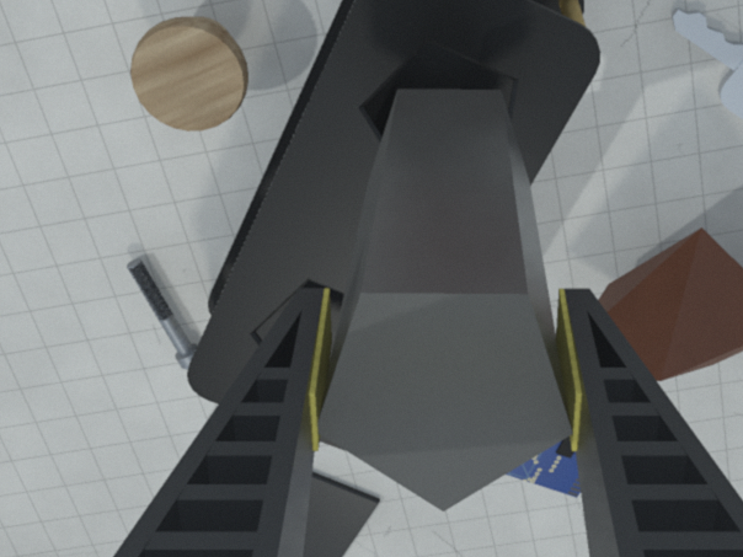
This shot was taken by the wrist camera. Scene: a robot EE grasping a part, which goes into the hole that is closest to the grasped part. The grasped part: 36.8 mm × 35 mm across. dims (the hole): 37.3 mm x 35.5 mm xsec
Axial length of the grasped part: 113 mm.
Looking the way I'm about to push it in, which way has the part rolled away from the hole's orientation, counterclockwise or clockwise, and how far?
Counterclockwise, 26°.

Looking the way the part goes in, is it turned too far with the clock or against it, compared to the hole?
Against it

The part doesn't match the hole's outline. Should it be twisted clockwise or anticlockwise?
clockwise

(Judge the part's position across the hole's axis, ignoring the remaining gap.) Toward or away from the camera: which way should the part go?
Away from the camera

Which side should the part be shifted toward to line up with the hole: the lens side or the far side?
the far side

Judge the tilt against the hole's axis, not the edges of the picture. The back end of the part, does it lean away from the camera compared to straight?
No

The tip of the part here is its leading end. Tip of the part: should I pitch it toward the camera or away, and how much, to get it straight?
Toward, 8°

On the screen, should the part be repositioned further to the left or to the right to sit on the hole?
It should be repositioned further to the left.

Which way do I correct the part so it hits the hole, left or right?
left
